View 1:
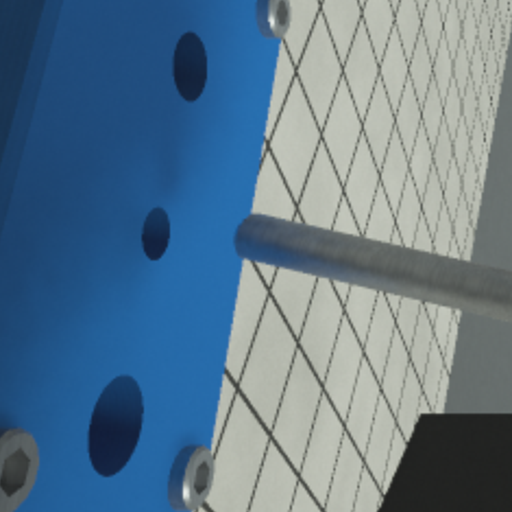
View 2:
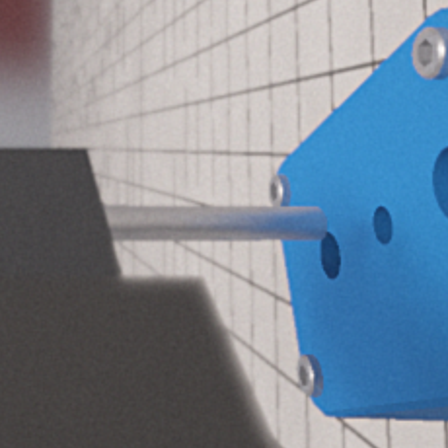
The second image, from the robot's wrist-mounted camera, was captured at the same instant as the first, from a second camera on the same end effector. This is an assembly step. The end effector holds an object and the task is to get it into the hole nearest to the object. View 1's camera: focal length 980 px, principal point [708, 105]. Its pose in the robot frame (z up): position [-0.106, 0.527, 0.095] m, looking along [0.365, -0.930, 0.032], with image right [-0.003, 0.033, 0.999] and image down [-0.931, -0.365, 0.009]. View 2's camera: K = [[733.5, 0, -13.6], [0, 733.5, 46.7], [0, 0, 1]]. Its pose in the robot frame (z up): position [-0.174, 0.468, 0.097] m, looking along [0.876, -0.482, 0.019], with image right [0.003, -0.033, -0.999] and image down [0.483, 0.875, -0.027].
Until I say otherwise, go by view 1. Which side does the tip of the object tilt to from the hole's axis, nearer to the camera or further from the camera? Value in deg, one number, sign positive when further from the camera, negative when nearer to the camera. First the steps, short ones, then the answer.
If it were straight, the object would be seen about 67° from end-on
It's seen about 59° from end-on
Its back end leans 67 - 59 = 8° nearer to the camera, so its tip points further from the camera
Answer: 8
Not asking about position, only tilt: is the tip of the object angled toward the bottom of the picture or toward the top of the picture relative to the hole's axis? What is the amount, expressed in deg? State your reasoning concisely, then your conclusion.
Tip at [243, 234]
20 mm back along its center line: [456, 283]
If it were straight, that would be at [473, 235]
The difference has a component of 47.8 px toward the bottom of the picture
At about 11.76 px/mm, that's 47.8 / 11.76 = 4.1 mm
Its back end leans asin(4.1 / 20) = 12° that way, so its tip points toward the top of the picture
Answer: Up, 12°
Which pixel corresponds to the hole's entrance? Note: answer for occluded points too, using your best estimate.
[156, 233]
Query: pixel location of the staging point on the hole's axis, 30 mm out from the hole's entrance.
[501, 235]
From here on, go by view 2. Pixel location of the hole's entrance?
[382, 225]
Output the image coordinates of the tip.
[320, 223]
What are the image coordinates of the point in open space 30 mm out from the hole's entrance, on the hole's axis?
[135, 217]
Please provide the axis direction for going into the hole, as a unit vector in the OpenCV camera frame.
[1.00, 0.03, -0.02]
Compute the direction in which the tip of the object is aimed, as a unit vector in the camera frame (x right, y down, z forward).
[0.97, 0.06, 0.23]
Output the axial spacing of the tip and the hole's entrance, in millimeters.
7.5 mm
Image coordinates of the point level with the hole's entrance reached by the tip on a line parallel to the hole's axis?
[382, 225]
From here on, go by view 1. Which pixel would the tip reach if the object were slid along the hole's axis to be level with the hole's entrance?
[156, 233]
